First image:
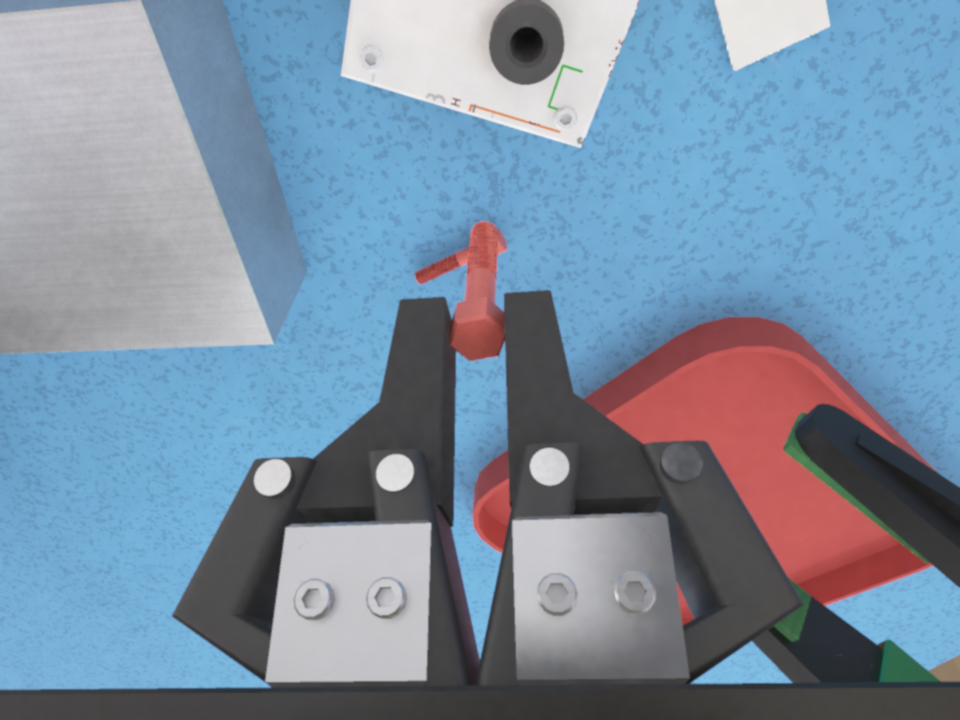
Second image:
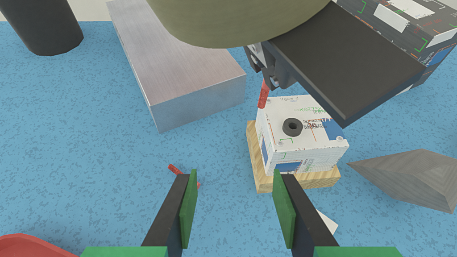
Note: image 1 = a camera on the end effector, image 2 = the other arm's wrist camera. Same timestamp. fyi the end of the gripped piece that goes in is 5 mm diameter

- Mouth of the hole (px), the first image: x=526, y=46
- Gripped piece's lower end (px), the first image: x=484, y=232
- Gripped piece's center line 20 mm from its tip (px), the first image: x=480, y=292
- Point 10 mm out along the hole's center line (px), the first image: x=526, y=63
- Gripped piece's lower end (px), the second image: x=261, y=106
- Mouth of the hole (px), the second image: x=293, y=125
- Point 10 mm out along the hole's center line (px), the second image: x=296, y=116
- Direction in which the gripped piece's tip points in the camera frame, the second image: [-0.07, 0.60, 0.80]
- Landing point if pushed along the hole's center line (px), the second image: x=256, y=128
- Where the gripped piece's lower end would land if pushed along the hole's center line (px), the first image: x=490, y=175
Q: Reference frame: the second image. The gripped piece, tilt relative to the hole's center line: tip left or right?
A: Left
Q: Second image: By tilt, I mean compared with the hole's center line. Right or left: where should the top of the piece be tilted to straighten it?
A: left
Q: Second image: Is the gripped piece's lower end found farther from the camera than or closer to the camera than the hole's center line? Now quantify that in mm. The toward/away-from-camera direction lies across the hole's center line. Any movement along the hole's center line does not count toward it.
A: 12 mm closer
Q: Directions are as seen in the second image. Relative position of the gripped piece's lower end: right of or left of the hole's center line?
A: Left
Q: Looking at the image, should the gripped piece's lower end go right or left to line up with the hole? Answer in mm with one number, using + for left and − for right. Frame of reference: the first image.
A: -5
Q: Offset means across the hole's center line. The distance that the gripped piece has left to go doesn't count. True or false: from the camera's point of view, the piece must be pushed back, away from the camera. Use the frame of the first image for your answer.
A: False
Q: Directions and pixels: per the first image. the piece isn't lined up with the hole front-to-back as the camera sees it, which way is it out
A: back, away from the camera
